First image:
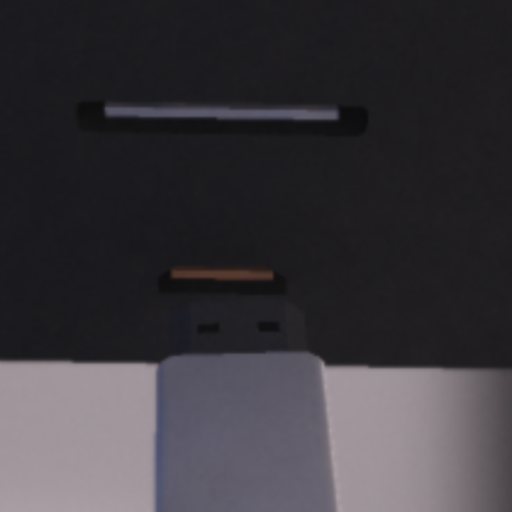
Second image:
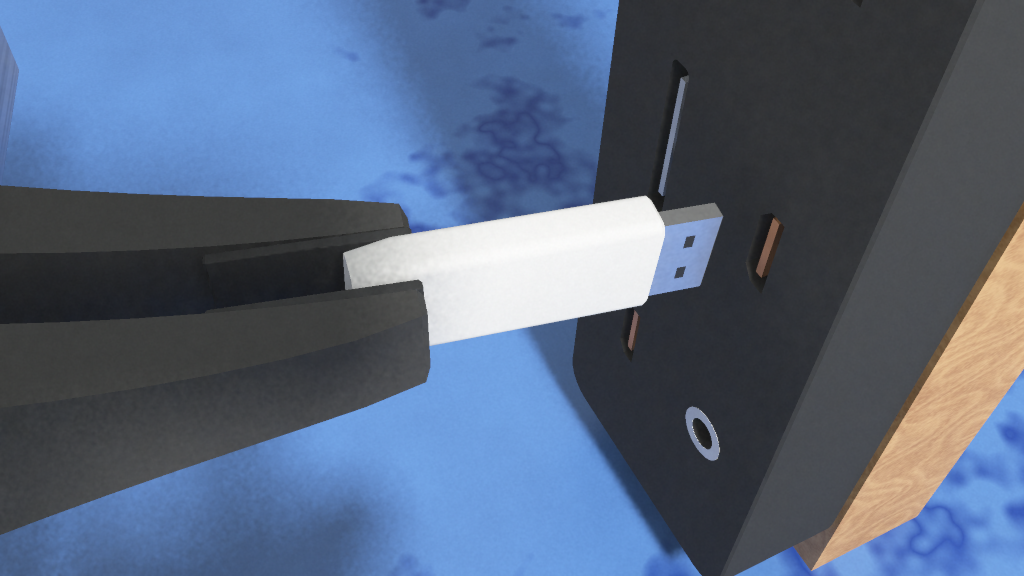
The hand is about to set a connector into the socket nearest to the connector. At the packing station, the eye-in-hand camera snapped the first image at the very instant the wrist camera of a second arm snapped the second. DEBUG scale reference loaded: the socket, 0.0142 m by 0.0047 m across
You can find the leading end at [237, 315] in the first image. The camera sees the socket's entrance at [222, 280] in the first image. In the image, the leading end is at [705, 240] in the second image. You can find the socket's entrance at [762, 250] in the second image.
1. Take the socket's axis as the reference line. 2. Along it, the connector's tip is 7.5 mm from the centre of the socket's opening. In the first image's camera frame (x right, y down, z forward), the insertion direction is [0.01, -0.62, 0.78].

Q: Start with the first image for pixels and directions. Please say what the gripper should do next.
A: Tilt the connector's rear end 3° left and 10° to the far side, pivoting on its leading end. Shift the connector 1.7 mm left and 3.8 mm to the far side. Then guide it straight in.
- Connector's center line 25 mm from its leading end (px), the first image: [246, 506]
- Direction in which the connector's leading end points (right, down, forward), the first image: [-0.04, -0.49, 0.87]
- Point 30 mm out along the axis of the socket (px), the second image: [577, 322]
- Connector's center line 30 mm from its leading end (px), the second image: [500, 277]
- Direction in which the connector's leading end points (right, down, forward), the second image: [0.95, -0.17, 0.25]
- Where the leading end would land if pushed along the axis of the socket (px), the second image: [749, 224]
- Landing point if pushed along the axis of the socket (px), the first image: [238, 258]
